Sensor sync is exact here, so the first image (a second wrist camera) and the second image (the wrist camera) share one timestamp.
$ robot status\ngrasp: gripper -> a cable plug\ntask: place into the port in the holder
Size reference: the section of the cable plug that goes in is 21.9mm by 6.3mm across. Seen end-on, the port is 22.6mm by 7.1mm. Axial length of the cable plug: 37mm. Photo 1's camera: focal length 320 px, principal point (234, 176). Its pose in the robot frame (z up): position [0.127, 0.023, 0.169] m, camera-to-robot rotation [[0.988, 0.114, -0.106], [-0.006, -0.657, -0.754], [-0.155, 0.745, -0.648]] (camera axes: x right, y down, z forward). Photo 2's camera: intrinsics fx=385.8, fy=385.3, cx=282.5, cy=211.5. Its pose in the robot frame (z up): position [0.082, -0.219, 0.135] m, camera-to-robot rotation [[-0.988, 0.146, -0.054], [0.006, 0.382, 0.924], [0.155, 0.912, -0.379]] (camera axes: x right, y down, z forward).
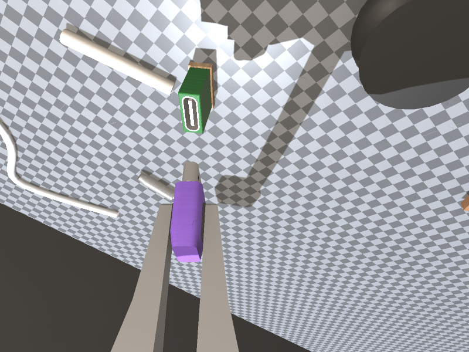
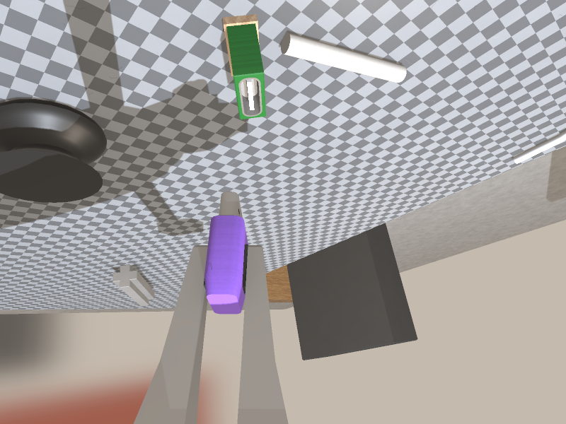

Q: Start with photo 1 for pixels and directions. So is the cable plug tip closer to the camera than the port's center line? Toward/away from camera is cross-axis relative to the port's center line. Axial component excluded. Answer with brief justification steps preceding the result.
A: Photo 1: tip at (193, 174), port at (191, 114)
Photo 2: tip at (232, 207), port at (251, 98)
Let g be the gap along the axis, d the offset away from photo 1's camera, and s the offset to the right in photo 1
s ≈ 11.1 mm
In photo 1 it looks 24.7 mm out along the axis: 0.66 g + 0.75 d - 0.03 s = 24.7
In photo 2 it looks 37.9 mm out along the axis: 0.78 g - 0.59 d - 0.23 s = 37.9
Solving: g = 46.3 mm, d = -7.4 mm
Answer: Yes
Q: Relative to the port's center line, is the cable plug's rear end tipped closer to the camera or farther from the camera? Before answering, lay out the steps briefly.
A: If it were straight, the cable plug would be seen about 51° from end-on
It's seen about 58° from end-on
Its rear end leans 58 - 51 = 7° farther from the camera, so its tip points closer to the camera
Answer: Farther
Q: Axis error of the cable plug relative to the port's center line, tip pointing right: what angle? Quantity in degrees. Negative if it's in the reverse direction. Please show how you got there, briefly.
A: Tip at (193, 174)
30 mm back along its center line: (188, 237)
If it were straight, that would be at (175, 231)
The difference has a component of 14.9 px right
At about 2.5 px/mm, that's 14.9 / 2.5 = 6.0 mm
Its rear end leans asin(6.0 / 30) = 12° that way, so its tip points left
Answer: -12
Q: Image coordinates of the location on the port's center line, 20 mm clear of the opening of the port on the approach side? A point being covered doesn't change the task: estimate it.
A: (181, 138)
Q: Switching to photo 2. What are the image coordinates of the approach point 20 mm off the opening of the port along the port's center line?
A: (257, 138)
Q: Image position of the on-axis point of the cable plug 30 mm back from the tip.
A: (226, 283)
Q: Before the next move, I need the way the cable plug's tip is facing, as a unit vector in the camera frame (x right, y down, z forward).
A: [0.00, -0.85, 0.53]
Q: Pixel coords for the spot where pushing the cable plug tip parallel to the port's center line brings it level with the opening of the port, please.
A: (220, 107)
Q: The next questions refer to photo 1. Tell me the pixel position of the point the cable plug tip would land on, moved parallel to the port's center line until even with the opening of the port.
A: (213, 112)
